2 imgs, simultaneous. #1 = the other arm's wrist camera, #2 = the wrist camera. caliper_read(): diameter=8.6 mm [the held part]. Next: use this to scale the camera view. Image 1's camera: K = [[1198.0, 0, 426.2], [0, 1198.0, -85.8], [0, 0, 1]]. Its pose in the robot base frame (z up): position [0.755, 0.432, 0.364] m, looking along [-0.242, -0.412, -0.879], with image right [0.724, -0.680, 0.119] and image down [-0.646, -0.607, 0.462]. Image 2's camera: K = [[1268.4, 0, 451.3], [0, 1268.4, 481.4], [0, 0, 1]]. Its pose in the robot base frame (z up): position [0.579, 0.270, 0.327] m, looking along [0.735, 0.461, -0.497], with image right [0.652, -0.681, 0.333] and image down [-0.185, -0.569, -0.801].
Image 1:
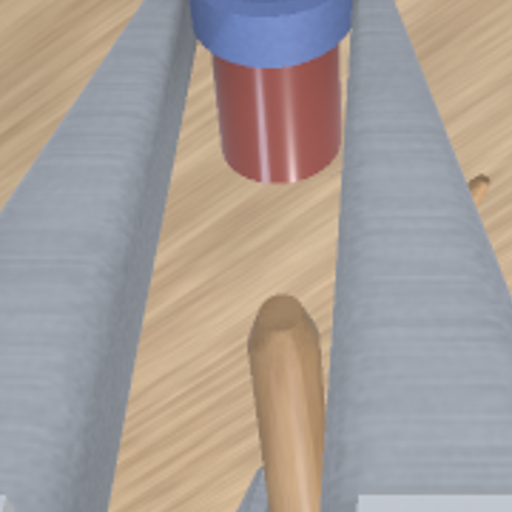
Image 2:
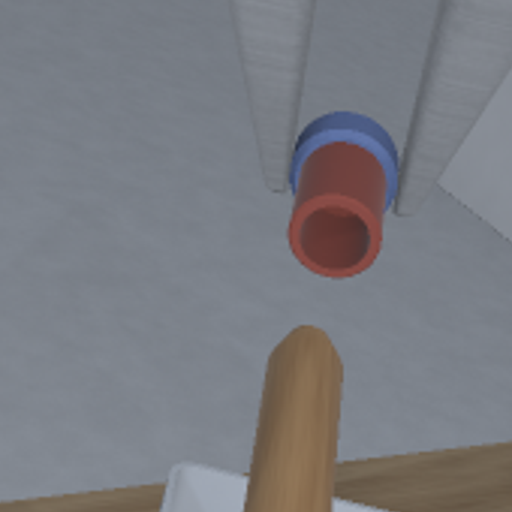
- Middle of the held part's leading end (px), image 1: (280, 312)
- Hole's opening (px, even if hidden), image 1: (281, 141)
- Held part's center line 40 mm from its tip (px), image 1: (300, 500)
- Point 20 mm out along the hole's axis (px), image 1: (289, 267)
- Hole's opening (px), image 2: (334, 238)
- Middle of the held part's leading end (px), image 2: (308, 344)
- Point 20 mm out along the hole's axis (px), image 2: (322, 319)
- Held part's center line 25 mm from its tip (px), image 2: (291, 481)
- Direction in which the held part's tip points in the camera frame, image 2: [-0.02, -0.64, 0.77]
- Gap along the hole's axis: 27.1 mm
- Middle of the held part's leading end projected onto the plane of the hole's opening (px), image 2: (326, 231)
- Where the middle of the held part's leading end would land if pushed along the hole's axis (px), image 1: (268, 147)

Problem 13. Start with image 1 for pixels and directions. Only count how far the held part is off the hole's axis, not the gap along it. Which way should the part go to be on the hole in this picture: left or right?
right

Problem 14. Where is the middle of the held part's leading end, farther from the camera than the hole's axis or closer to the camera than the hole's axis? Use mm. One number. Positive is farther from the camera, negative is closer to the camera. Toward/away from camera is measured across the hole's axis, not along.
-0.7

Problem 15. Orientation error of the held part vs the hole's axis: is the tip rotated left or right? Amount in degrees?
Left, 1°

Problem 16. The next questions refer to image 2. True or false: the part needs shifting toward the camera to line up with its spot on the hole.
False

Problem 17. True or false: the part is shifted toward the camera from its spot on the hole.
True
